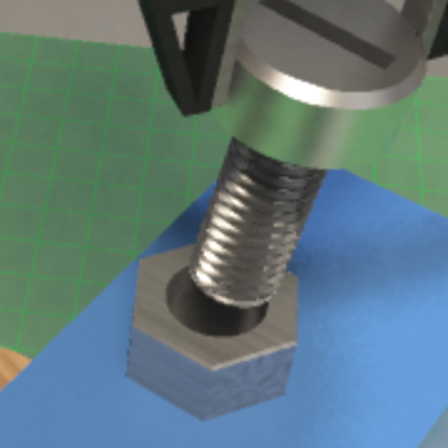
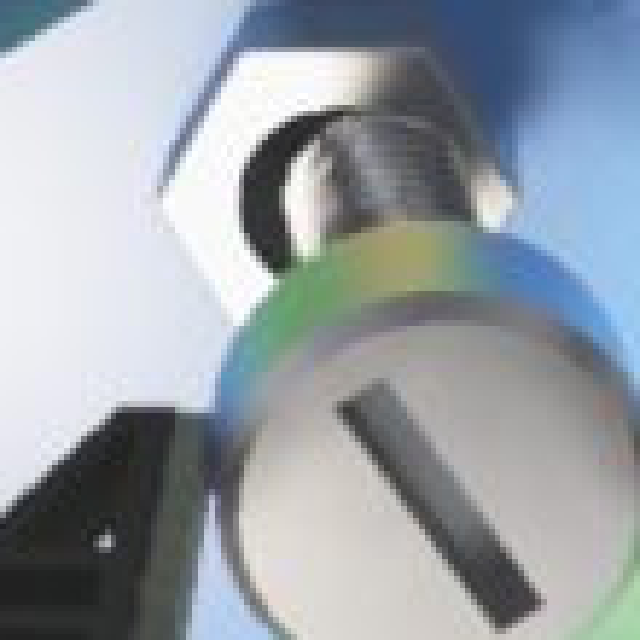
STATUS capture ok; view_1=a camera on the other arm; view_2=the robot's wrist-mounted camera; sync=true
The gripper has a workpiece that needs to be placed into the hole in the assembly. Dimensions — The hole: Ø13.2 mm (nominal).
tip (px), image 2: (378, 195)
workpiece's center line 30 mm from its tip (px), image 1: (302, 94)

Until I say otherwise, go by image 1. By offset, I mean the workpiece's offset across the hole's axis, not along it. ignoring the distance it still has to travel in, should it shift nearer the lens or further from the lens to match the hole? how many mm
nearer the lens, 2.7 mm

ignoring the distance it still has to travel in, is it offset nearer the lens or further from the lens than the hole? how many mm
further from the lens, 2.7 mm

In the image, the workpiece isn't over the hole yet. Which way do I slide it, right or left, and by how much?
Left, 1.5 mm

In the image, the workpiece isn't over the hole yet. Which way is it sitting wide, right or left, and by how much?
Right, 1.5 mm

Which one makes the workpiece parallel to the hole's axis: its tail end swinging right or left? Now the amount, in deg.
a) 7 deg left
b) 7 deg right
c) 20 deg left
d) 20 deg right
a
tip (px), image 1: (233, 274)
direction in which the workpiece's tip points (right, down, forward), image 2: [-0.09, -0.24, 0.97]
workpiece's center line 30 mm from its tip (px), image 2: (424, 422)
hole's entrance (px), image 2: (336, 203)
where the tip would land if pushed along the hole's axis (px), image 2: (379, 183)
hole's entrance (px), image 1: (216, 298)
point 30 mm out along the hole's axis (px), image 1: (250, 116)
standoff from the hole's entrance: 2.1 mm
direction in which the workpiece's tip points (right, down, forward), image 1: [-0.13, 0.64, 0.75]
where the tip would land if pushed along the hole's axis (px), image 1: (231, 286)

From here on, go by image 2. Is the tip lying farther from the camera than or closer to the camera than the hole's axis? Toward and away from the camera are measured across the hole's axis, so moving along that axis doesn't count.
closer

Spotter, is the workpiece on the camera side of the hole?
Yes
